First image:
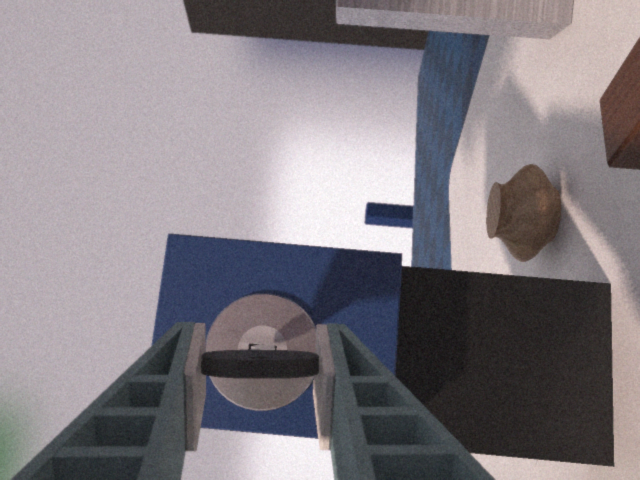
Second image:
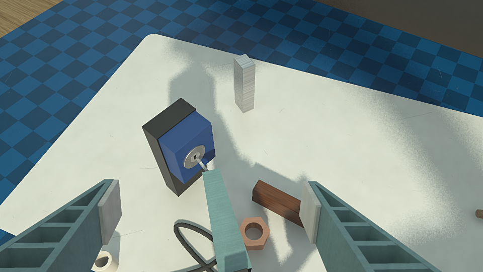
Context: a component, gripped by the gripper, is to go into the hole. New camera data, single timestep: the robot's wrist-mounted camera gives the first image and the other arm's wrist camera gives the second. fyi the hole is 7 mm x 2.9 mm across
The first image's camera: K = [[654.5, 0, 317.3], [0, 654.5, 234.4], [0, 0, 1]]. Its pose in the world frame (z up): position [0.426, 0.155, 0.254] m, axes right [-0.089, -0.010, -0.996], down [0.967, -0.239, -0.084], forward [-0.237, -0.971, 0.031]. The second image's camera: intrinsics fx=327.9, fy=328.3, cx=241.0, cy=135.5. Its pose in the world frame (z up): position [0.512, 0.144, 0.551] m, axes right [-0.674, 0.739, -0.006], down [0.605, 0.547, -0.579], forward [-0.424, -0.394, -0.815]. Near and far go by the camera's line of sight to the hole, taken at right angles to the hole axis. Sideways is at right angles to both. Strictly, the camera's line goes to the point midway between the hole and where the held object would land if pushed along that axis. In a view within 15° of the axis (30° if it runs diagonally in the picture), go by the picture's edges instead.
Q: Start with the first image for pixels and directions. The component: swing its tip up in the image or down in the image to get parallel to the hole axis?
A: Down
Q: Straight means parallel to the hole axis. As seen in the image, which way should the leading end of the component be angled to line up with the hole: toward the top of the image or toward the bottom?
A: bottom
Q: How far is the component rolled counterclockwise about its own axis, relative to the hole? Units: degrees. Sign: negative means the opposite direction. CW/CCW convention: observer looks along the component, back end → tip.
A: 5
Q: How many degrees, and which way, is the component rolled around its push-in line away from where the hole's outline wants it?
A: 5° counterclockwise.
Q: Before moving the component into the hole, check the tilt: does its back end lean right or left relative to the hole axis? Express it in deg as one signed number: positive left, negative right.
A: -5
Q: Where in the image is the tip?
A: [260, 349]
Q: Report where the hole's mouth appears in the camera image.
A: [262, 350]
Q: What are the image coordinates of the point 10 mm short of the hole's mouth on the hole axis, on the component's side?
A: [258, 347]
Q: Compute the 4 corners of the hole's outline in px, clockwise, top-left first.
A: [248, 343], [276, 345], [275, 357], [247, 355]
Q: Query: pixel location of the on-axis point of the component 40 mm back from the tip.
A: [260, 367]
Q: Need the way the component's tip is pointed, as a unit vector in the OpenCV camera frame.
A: [-0.08, 0.09, 0.99]
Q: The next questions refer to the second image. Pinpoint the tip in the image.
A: [197, 159]
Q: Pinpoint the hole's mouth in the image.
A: [195, 157]
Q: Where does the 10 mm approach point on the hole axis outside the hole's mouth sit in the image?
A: [202, 163]
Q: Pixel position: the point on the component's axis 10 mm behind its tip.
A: [203, 166]
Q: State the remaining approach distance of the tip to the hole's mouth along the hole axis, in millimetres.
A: 4 mm
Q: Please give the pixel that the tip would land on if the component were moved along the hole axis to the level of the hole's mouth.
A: [195, 157]
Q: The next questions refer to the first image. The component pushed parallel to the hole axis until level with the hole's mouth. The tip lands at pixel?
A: [262, 350]
